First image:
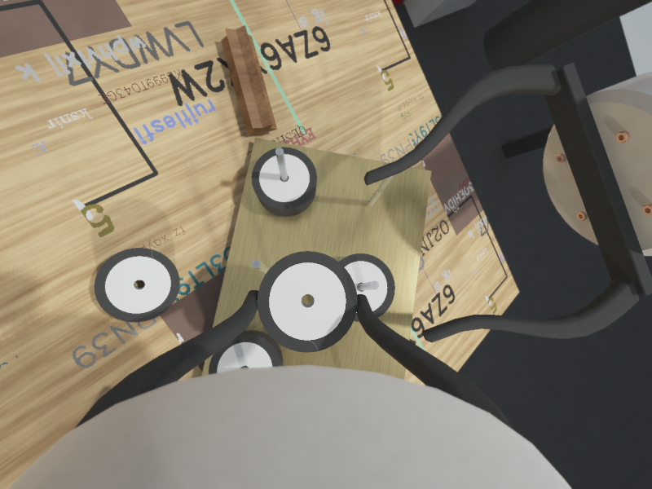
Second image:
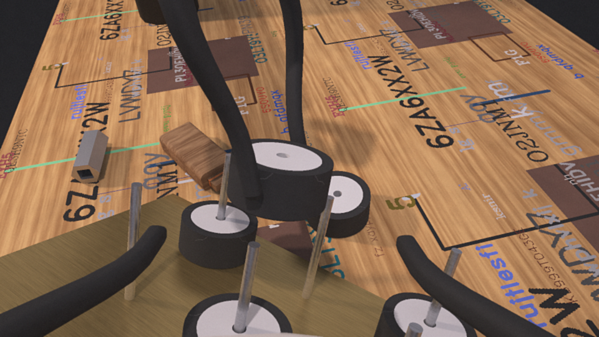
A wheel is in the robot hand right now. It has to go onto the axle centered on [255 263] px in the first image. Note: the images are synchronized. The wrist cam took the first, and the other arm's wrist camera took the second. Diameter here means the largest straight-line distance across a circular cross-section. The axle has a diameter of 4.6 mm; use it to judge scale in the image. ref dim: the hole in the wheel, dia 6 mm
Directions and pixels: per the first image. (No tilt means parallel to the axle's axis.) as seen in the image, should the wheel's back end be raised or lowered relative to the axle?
it should be raised.

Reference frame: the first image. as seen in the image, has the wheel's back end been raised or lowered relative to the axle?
it's been lowered.

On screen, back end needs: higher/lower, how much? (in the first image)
Higher, 2°

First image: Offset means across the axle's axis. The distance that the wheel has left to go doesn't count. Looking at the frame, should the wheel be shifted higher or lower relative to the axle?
Higher

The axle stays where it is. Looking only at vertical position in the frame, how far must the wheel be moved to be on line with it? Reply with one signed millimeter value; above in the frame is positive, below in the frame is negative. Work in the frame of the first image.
+18 mm

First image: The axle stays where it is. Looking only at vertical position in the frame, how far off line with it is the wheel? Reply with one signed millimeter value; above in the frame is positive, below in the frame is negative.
-18 mm

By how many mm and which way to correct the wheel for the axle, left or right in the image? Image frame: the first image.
28 mm left

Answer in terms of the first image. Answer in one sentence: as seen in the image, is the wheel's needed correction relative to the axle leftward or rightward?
Its needed correction is leftward.

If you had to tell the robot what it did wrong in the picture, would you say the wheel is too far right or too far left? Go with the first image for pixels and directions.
I'd say it's too far right.
